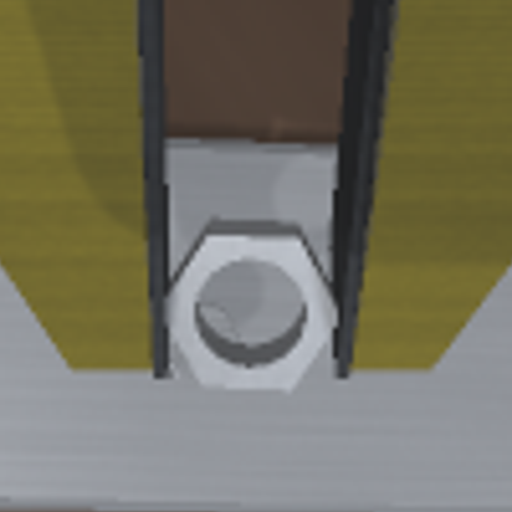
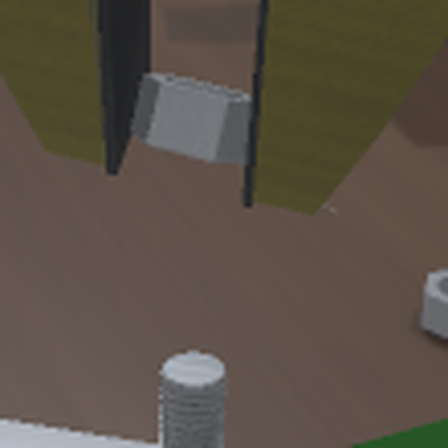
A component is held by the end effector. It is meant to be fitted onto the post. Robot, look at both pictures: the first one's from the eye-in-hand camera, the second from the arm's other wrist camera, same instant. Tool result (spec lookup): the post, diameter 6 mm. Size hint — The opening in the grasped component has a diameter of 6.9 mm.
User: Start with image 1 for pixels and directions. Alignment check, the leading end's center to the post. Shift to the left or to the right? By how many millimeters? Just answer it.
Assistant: 0.0 mm

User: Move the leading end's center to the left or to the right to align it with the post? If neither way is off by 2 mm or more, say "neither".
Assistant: neither

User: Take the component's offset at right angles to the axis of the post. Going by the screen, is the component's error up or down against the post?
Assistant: The error is up on the screen.

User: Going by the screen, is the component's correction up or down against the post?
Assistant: The correction is down on the screen.

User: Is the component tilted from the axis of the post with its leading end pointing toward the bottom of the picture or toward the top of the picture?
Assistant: up

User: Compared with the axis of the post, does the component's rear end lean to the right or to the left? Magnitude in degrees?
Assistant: 9 degrees left

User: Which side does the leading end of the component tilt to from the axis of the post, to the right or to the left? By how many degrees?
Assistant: 9 degrees right

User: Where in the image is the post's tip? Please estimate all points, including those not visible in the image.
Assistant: (200, 339)

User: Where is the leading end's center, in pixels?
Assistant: (250, 292)

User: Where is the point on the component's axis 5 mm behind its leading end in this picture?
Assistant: (250, 313)

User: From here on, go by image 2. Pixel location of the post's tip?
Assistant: (193, 368)

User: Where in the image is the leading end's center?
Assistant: (191, 148)

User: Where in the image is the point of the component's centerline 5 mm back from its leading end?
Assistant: (205, 89)

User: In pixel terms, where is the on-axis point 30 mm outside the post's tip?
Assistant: (199, 52)

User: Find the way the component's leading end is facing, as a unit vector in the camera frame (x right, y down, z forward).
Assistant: [-0.23, 0.96, 0.15]

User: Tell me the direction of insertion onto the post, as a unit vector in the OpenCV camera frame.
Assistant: [-0.01, 0.91, 0.41]

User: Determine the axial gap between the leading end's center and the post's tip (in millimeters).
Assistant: 22.5

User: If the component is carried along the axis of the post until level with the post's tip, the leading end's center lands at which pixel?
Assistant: (187, 382)

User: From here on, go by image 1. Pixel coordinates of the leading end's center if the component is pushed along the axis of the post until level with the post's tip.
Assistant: (200, 307)
